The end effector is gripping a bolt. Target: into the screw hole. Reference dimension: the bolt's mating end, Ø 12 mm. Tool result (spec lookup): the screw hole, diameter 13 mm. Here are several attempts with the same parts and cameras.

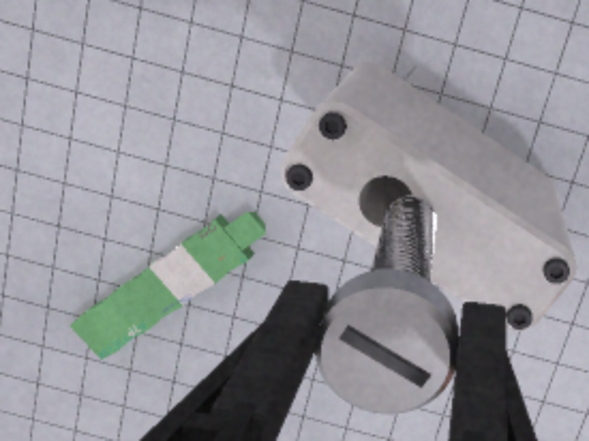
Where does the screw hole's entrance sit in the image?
(386, 202)

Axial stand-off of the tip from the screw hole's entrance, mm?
2 mm

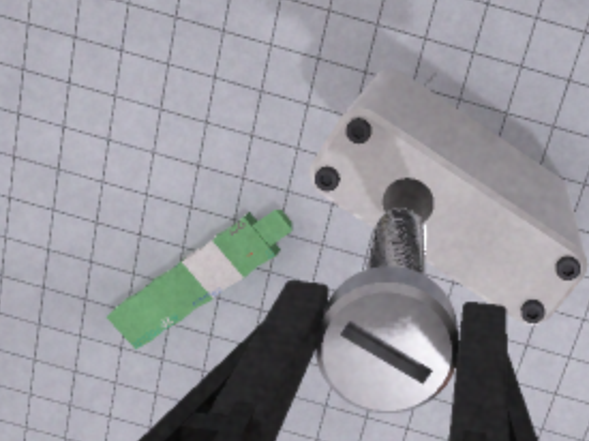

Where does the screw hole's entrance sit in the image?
(408, 202)

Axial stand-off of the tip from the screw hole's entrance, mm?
14 mm

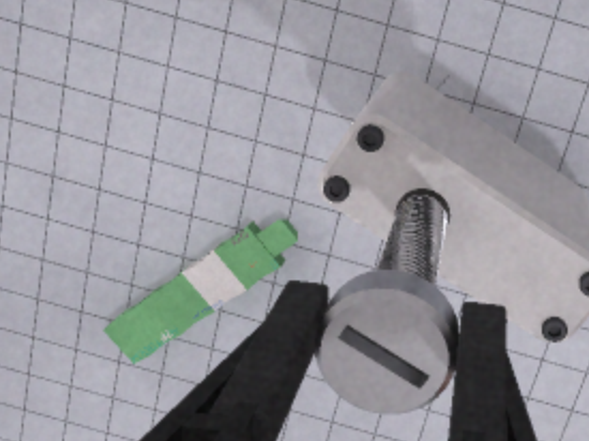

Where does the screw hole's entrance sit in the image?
(422, 214)

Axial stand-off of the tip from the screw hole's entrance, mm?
2 mm

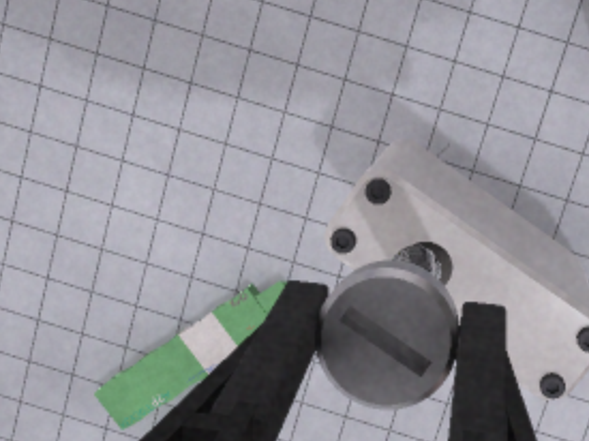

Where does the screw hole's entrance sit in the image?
(425, 267)

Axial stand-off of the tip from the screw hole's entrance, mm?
6 mm

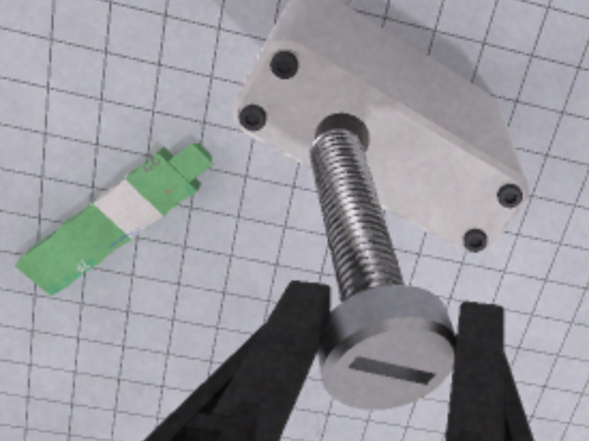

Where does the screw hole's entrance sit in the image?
(342, 138)

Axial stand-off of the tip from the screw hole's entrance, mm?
12 mm

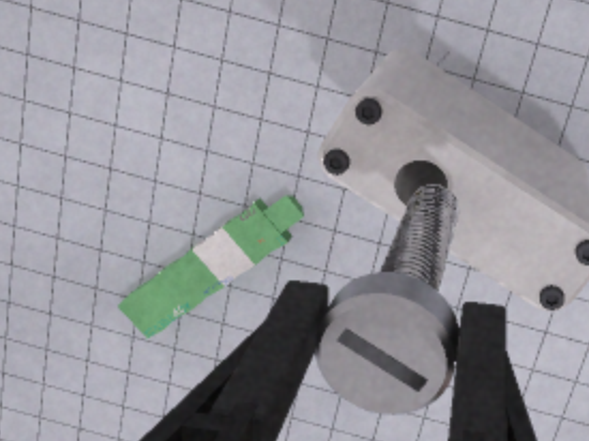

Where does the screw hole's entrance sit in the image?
(421, 185)

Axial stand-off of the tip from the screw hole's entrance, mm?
8 mm

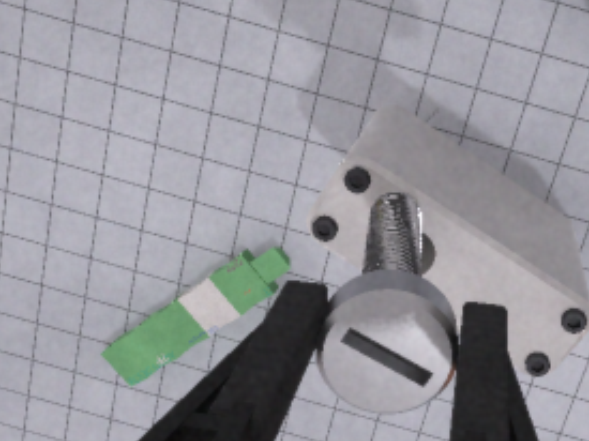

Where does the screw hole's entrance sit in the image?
(408, 253)

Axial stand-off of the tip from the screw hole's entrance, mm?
4 mm

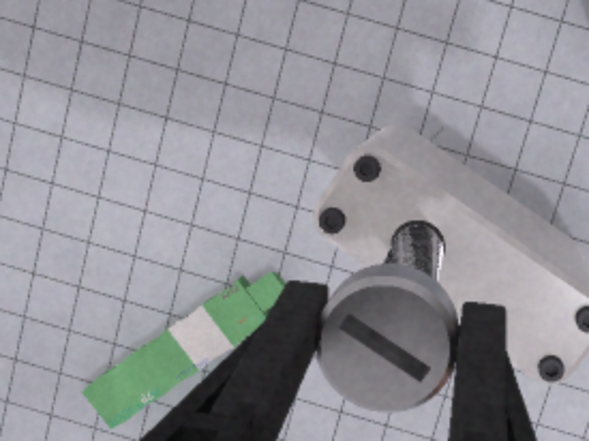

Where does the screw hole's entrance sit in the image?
(417, 246)

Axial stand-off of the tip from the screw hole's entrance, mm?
0 mm
